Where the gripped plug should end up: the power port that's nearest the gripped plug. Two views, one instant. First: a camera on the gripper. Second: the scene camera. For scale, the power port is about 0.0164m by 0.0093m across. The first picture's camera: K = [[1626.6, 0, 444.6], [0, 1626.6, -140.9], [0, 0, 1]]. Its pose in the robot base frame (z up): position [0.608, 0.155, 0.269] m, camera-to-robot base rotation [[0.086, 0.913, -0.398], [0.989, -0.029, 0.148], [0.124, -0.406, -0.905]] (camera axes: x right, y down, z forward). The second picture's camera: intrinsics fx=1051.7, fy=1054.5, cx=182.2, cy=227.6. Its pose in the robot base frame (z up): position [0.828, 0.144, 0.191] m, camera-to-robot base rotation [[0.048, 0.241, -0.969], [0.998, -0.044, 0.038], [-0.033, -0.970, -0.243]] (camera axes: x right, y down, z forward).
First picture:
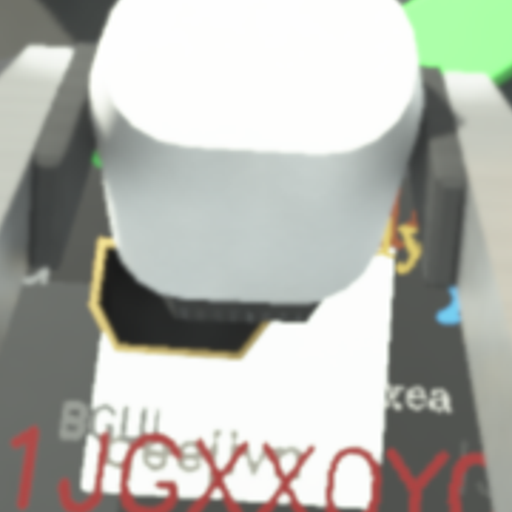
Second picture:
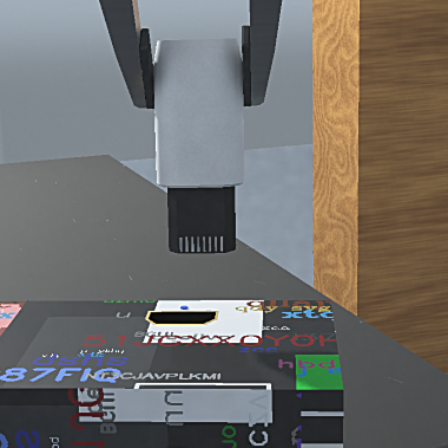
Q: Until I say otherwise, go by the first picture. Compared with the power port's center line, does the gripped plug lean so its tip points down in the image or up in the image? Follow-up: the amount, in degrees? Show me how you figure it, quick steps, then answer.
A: Tip at (245, 270)
30 mm back along its center line: (253, 159)
If it were straight, that would be at (250, 195)
The difference has a component of 35.9 px up in the image
At about 14.01 px/mm, that's 35.9 / 14.01 = 2.6 mm
Its top leans asin(2.6 / 30) = 5° that way, so its tip points down in the image
So: down, 5°
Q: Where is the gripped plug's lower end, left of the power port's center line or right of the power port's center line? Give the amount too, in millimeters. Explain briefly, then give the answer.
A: Tip at (245, 270), power port at (184, 300)
Gap along the axis ≈ 17.1 mm
Pushed straight in, it lands at (243, 302)
Its miss has a component of 58.6 px right
Scale that way ≈ 10.44 px/mm
Offset = 58.6 / 10.44 = 5.6 mm
So: right, 5.6 mm
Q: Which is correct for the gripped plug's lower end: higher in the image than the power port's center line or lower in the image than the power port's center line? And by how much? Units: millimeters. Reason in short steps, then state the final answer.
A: Tip at (245, 270), power port at (184, 300)
Gap along the axis ≈ 17.1 mm
Pushed straight in, it lands at (243, 302)
Its miss has a component of 0.8 px down in the image
Scale that way ≈ 10.62 px/mm
Offset = 0.8 / 10.62 = 0.1 mm
So: lower, 0.1 mm
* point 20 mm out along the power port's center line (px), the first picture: (179, 262)
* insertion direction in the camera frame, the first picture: [-0.12, 0.41, 0.91]
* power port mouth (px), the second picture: (181, 317)
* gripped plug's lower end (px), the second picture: (202, 250)
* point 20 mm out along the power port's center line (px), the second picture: (178, 239)
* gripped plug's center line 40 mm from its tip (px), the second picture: (198, 82)
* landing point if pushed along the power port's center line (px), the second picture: (204, 317)
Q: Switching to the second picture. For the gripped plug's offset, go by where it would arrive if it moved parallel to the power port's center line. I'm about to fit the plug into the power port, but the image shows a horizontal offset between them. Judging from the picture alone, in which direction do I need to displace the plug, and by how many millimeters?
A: Left, 5.6 mm.
